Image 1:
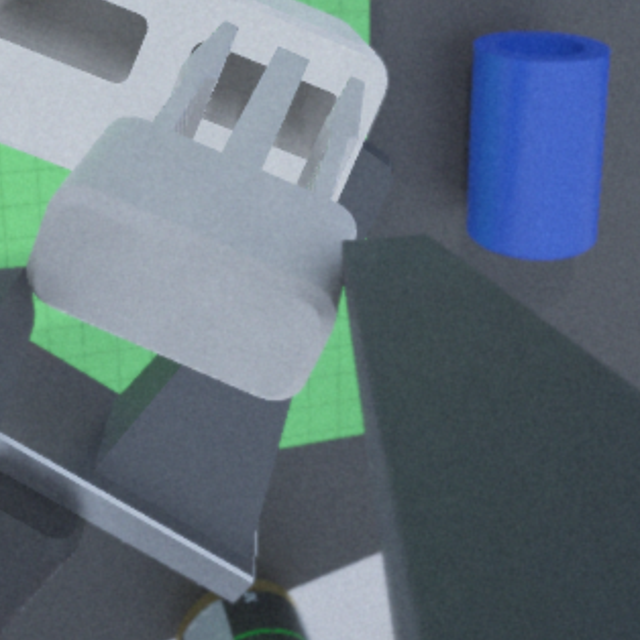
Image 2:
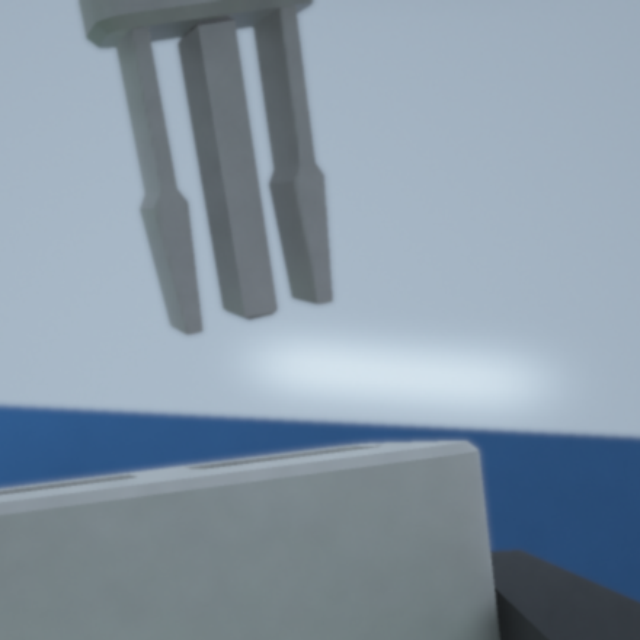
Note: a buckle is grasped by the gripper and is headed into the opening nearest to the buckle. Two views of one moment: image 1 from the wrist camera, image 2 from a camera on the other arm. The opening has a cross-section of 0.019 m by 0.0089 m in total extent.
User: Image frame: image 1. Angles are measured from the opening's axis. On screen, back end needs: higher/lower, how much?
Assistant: Higher, 12°
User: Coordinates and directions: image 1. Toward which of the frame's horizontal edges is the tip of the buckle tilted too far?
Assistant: Toward the top edge
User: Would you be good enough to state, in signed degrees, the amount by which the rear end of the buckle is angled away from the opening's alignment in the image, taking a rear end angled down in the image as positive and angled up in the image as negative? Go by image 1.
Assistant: +12°
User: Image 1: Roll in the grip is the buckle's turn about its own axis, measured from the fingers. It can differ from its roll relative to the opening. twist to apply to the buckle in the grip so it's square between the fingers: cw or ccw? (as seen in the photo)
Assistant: ccw
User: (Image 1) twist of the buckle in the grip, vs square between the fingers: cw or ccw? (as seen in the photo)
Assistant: cw
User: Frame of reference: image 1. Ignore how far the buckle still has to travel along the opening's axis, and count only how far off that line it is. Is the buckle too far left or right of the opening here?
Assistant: right
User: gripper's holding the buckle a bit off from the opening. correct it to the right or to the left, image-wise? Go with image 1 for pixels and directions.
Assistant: to the left
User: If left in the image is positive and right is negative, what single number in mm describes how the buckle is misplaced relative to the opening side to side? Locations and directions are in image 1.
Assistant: -2.1 mm
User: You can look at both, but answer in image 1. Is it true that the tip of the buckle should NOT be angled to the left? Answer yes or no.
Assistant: no
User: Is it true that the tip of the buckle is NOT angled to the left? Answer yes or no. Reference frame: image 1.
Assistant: yes
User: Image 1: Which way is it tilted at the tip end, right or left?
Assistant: right
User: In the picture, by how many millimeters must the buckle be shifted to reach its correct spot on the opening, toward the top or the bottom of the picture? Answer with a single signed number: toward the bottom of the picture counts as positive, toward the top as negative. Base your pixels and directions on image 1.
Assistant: +4.9 mm
